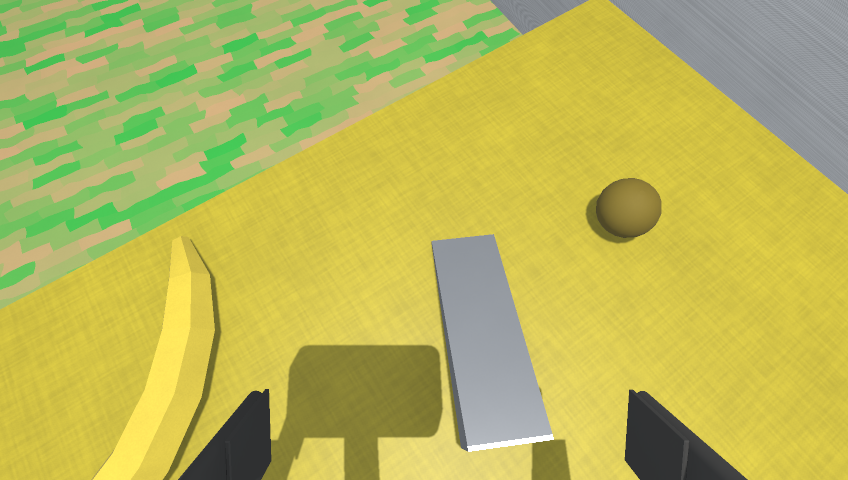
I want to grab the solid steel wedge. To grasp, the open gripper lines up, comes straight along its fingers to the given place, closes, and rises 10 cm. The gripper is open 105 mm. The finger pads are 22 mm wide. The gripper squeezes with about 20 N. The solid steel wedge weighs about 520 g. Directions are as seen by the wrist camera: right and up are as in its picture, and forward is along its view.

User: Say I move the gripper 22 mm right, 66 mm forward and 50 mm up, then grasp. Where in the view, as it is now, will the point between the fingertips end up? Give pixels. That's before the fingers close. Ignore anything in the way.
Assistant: [490, 250]

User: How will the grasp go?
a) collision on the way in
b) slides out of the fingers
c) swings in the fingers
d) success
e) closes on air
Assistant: e
